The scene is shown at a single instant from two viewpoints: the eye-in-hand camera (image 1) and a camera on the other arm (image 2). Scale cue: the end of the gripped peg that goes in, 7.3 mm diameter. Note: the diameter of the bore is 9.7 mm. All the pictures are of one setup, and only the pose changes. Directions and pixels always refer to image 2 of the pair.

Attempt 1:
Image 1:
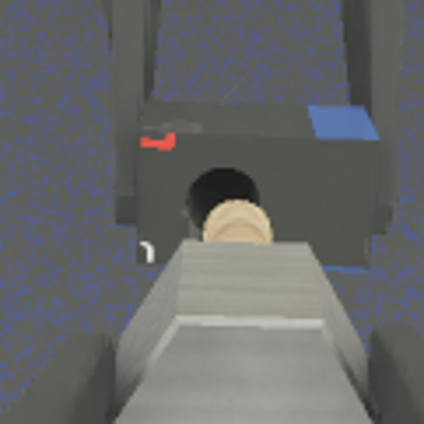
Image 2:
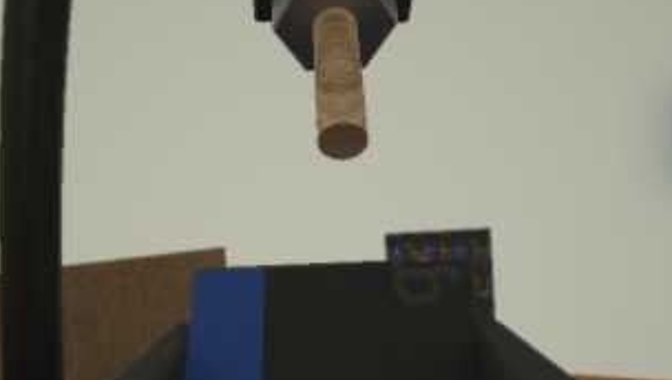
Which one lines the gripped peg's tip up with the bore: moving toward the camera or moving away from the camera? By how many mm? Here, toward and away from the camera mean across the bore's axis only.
Away, 4.5 mm
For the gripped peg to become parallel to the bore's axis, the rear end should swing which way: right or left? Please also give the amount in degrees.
0°
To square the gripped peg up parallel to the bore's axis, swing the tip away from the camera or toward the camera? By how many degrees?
0°
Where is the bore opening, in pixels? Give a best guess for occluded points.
x=362, y=297

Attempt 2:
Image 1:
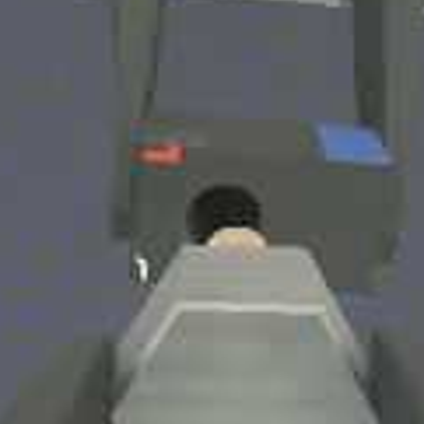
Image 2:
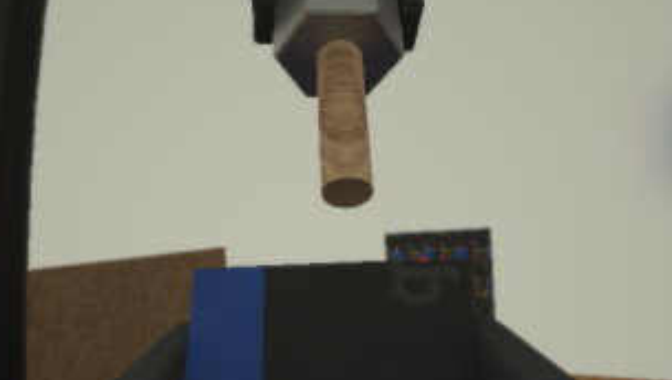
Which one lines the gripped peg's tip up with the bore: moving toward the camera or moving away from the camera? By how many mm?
Away, 1.6 mm
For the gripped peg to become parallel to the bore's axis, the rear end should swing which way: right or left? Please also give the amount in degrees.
0°
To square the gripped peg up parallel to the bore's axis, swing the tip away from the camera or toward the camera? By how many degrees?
Toward, 5°
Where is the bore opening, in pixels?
x=362, y=297

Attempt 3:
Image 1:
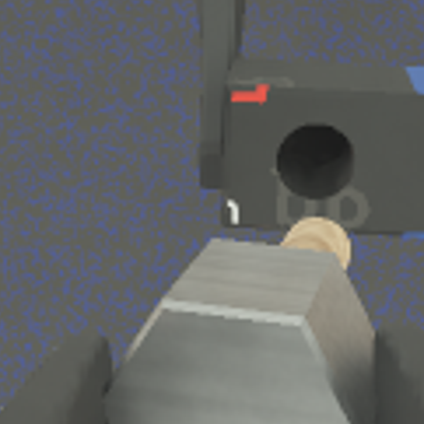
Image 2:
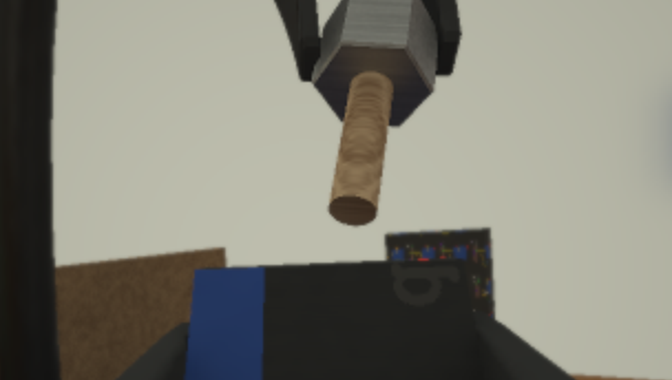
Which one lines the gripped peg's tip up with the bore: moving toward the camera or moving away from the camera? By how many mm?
Toward, 4.8 mm
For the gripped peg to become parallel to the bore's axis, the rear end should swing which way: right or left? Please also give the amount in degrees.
Left, 10°
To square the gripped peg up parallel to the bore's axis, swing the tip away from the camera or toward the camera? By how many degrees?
Toward, 1°
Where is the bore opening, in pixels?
x=362, y=297
